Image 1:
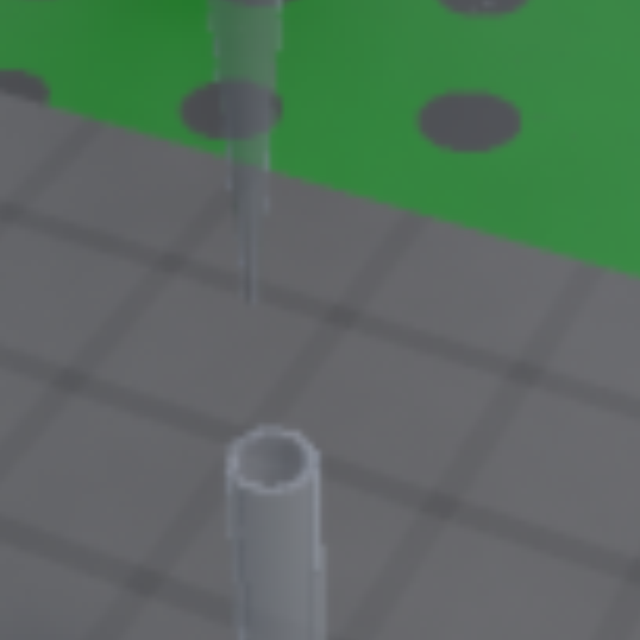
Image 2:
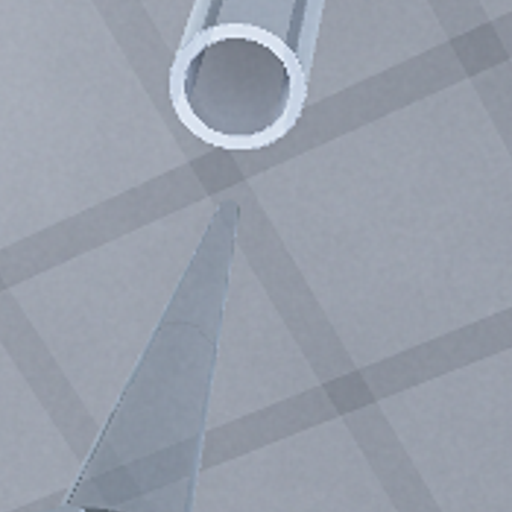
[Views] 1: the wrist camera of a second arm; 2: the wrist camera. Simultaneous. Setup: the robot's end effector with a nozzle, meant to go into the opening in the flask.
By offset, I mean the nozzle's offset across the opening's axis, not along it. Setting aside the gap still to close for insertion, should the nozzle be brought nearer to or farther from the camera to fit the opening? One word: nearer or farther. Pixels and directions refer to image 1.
nearer
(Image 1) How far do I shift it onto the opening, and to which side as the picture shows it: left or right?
1.7 mm to the right
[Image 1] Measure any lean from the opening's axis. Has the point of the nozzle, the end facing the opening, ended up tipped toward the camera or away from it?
Away from it
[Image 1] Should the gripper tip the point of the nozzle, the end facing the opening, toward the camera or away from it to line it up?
Toward the camera
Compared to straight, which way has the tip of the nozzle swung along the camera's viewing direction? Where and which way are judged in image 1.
Away from the camera
